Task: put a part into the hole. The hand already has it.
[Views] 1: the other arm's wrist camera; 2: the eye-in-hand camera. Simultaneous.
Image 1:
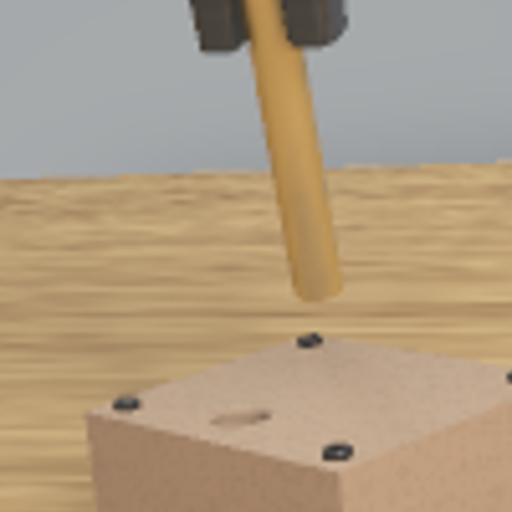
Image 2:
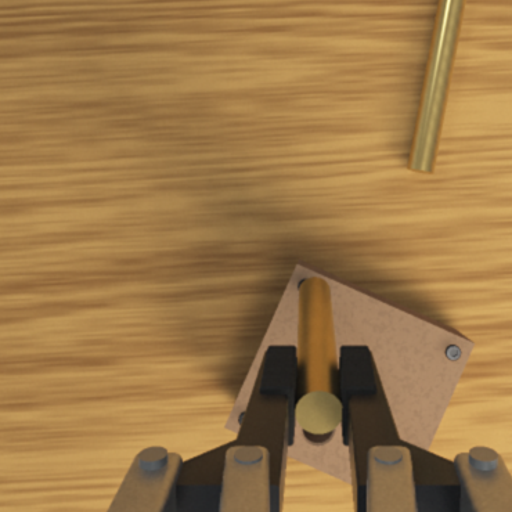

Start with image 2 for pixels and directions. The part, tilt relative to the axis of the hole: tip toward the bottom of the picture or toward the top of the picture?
up
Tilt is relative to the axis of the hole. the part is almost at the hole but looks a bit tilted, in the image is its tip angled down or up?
its tip is angled up.
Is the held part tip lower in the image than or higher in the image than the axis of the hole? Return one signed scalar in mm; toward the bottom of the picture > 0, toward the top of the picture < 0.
-44.9
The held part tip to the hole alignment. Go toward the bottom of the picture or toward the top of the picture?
down
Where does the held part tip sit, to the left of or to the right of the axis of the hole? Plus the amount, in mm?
1.0 mm left
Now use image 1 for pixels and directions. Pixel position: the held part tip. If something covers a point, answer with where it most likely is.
(319, 290)
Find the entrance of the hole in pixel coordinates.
(239, 416)
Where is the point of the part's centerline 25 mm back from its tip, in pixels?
(298, 171)
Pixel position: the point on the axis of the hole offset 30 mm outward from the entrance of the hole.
(222, 246)
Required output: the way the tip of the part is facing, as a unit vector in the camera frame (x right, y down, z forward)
[0.16, 0.84, 0.51]
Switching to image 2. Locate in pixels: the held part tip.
(314, 292)
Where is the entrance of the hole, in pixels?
(317, 428)
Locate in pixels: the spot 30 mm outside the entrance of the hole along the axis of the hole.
(318, 460)
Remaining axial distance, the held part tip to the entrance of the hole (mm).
11.1 mm
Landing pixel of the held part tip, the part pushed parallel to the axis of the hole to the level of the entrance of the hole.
(314, 288)
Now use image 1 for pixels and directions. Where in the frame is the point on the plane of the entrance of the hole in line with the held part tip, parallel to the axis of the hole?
(324, 345)
